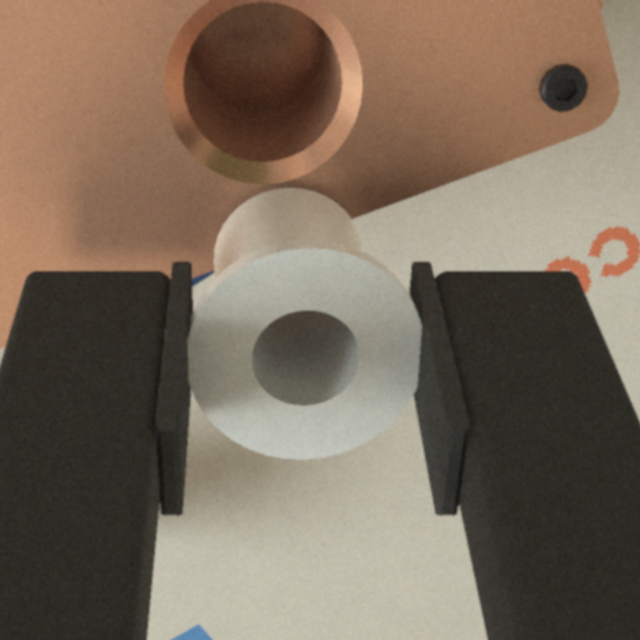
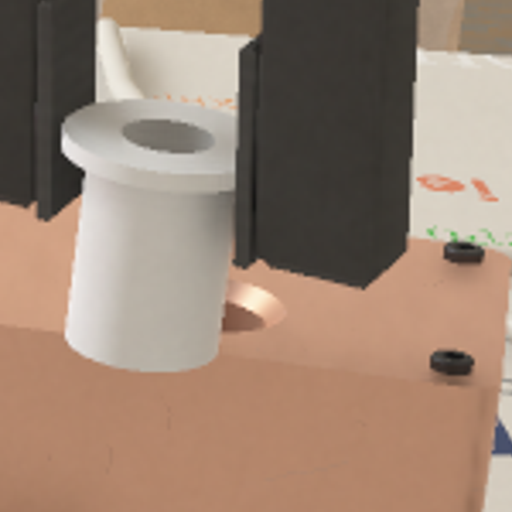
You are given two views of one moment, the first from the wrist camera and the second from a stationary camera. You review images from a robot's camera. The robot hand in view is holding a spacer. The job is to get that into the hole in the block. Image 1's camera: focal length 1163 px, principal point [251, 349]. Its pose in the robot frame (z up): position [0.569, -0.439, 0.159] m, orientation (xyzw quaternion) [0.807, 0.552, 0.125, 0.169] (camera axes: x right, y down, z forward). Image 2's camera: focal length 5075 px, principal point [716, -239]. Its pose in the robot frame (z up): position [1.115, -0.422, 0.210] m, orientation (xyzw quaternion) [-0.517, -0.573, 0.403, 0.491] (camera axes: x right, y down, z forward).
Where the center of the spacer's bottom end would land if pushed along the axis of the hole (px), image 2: [141, 347]
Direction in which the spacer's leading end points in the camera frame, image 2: [-0.15, 0.95, 0.26]
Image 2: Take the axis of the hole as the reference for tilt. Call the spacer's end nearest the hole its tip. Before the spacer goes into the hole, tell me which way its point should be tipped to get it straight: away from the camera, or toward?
Toward
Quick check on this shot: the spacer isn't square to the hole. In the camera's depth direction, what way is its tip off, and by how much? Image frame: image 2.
Away from the camera, 4°
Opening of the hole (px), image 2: [192, 301]
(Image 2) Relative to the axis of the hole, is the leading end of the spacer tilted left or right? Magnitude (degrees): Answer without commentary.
0°
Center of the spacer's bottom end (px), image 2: [141, 341]
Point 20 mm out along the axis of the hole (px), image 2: [216, 122]
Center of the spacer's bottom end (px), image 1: [288, 258]
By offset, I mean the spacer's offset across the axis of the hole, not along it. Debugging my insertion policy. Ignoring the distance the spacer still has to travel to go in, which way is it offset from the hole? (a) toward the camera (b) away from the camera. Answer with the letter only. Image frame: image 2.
a
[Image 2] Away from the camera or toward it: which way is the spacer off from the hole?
toward
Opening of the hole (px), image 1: [263, 87]
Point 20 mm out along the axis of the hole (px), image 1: [268, 136]
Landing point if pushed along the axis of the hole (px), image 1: [288, 256]
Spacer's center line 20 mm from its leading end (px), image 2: [165, 161]
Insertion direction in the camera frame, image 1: [-0.01, -0.41, 0.91]
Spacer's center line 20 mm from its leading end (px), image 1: [303, 344]
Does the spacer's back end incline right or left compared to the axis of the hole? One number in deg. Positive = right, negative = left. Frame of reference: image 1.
1
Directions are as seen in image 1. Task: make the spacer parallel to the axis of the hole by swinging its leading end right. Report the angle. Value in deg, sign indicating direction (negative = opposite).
1
